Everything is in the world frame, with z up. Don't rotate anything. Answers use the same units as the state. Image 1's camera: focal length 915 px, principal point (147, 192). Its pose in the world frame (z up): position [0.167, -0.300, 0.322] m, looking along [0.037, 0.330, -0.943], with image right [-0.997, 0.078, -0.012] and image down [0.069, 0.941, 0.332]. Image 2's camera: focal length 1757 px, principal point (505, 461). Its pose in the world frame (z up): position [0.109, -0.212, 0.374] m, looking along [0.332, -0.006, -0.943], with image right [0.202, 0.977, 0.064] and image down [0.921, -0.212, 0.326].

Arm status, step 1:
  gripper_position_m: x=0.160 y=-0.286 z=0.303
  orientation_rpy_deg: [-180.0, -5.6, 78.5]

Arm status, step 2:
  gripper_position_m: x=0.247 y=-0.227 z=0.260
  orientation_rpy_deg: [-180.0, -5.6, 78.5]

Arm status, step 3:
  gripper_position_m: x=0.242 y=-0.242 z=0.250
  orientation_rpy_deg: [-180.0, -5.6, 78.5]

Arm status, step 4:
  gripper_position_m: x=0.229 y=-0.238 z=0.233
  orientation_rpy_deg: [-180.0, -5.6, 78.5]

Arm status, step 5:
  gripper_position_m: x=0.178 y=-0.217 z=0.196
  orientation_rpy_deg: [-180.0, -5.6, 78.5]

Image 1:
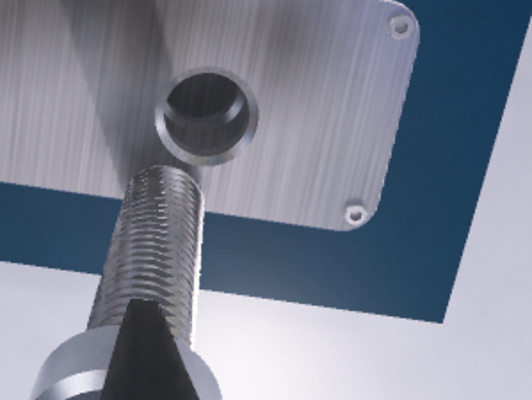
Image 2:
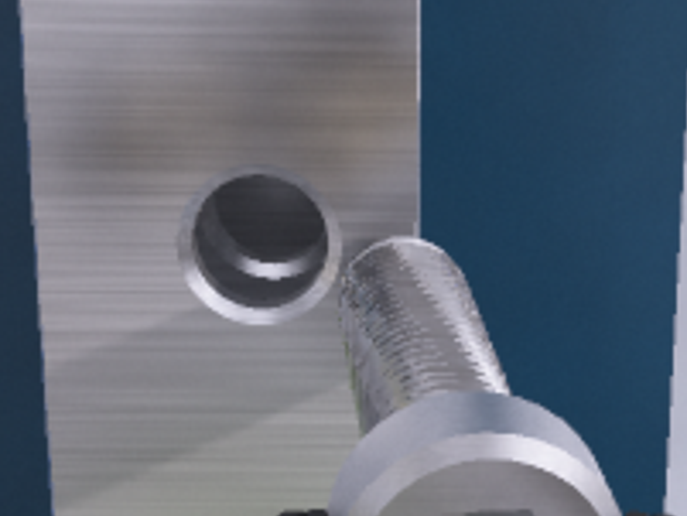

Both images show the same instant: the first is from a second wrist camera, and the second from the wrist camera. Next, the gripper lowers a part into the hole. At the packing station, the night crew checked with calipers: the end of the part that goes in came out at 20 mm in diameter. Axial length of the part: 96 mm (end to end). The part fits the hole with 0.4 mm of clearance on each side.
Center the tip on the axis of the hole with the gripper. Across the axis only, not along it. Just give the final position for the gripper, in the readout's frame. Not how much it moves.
x=0.166 y=-0.236 z=0.196
